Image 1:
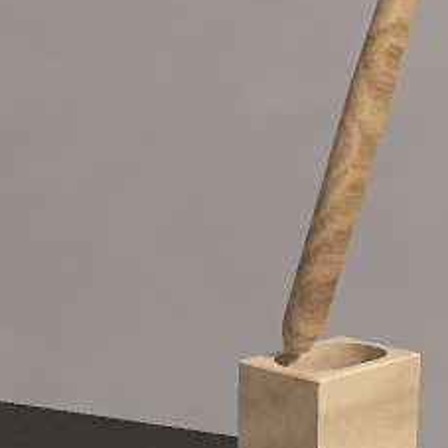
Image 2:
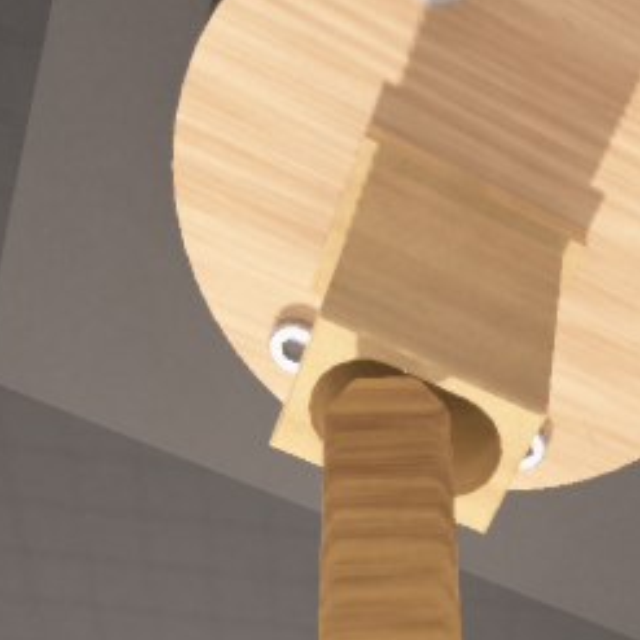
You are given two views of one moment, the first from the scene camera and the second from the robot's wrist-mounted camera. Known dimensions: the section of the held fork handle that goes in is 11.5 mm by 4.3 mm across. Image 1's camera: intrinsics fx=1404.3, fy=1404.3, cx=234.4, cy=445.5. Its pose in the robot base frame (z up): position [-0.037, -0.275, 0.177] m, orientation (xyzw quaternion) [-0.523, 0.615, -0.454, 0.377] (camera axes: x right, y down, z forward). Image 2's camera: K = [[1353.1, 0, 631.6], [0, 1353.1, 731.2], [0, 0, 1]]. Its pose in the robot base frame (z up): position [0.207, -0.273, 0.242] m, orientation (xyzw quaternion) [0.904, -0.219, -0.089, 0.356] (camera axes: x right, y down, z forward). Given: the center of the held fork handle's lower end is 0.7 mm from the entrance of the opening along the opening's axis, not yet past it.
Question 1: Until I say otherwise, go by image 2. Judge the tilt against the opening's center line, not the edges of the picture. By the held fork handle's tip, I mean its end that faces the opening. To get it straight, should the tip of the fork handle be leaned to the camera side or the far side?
Lean it 10° to the far side.
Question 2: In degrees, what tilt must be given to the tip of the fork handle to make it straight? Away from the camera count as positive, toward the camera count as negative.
+10°
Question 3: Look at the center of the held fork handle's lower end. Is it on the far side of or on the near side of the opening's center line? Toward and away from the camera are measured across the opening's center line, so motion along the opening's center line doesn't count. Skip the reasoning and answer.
near side
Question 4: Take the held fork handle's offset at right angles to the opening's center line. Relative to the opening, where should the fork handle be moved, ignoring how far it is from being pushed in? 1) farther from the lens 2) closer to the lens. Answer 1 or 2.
1
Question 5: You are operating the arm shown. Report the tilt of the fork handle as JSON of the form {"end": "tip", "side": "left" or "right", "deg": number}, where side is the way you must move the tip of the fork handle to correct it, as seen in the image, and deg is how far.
{"end": "tip", "side": "right", "deg": 11}
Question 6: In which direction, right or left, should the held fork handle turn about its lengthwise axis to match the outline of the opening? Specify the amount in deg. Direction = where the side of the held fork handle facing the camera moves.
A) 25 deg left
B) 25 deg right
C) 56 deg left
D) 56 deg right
B
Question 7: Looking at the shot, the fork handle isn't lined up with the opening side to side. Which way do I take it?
Right
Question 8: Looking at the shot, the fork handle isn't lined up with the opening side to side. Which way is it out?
Left
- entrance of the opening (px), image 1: [330, 356]
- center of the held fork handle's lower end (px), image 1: [296, 350]
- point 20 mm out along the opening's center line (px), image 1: [335, 218]
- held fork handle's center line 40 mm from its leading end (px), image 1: [375, 77]
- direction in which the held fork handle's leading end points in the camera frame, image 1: [-0.26, 0.93, 0.25]
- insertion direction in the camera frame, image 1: [-0.01, 0.95, 0.30]
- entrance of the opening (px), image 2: [406, 431]
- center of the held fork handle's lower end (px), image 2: [386, 388]
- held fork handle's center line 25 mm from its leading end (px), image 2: [389, 595]
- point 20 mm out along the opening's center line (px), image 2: [376, 553]
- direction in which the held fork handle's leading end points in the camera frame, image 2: [-0.11, -0.83, 0.55]
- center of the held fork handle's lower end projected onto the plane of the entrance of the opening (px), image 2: [387, 384]
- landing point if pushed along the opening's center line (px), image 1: [296, 355]
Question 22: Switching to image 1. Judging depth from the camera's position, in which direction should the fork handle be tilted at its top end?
Toward the camera's position
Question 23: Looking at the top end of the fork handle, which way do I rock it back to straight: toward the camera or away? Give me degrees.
Toward the camera, 3°
